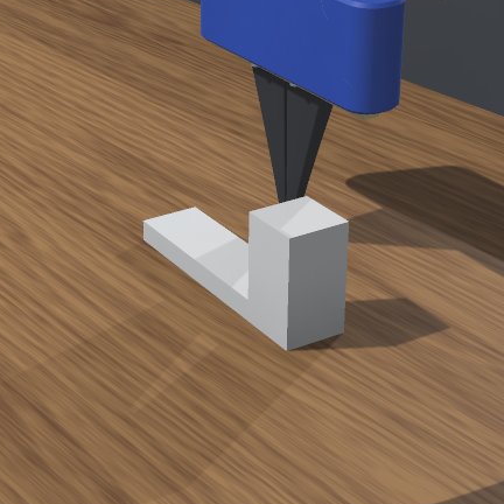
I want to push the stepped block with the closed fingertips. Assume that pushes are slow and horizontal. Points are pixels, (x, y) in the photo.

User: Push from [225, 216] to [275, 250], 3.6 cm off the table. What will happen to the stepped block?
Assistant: It slides along with almost no turn.
